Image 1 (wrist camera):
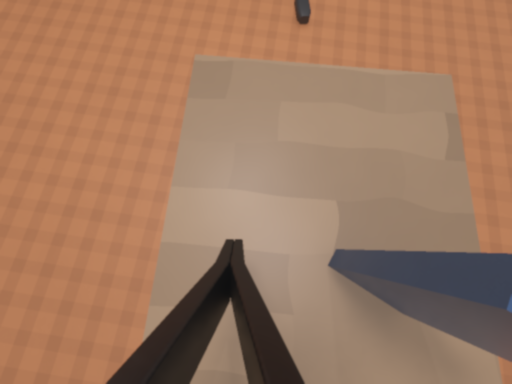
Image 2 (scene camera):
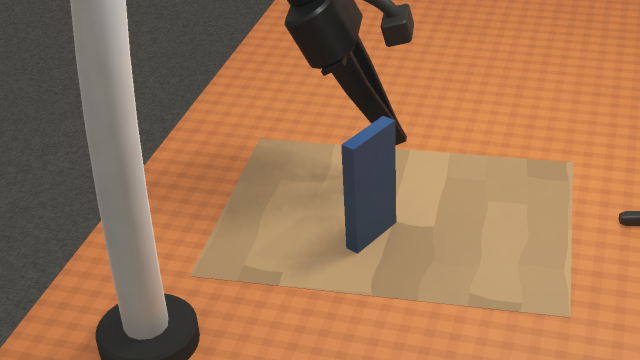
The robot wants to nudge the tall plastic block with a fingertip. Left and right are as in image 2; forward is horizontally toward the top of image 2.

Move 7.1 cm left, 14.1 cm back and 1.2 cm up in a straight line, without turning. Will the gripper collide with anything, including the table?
Yes
